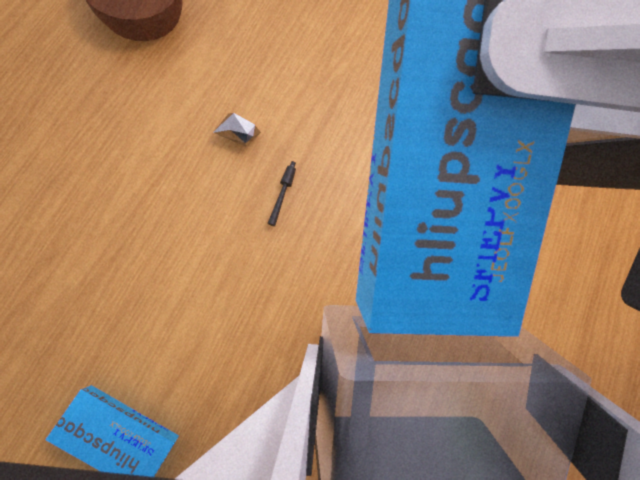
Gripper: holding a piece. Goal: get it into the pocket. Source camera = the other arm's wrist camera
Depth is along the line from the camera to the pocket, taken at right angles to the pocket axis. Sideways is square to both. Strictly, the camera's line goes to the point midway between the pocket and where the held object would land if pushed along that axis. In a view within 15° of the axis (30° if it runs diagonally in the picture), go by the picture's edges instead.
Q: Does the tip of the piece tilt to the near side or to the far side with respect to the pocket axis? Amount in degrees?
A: 3° to the far side
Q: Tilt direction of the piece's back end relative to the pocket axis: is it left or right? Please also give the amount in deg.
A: 1° right
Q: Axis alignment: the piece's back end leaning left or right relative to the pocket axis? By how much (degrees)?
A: 1° right
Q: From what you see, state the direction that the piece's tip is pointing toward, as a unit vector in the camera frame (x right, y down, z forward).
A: [-0.08, 0.96, 0.27]
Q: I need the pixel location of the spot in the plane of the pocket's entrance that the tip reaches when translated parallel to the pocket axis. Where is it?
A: (427, 346)
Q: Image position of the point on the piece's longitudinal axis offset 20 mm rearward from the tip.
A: (448, 222)
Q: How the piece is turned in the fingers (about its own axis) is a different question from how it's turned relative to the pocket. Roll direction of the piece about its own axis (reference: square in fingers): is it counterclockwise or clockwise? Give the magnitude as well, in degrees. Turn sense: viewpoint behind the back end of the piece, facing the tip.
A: 0°
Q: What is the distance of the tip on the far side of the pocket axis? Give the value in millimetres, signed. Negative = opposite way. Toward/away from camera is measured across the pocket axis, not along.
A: -6
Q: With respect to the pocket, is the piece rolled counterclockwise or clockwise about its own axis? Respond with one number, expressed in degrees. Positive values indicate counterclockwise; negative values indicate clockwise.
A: 0
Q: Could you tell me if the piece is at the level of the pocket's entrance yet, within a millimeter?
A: no
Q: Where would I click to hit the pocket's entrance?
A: (437, 337)
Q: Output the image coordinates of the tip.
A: (431, 317)
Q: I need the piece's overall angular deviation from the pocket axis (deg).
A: 3
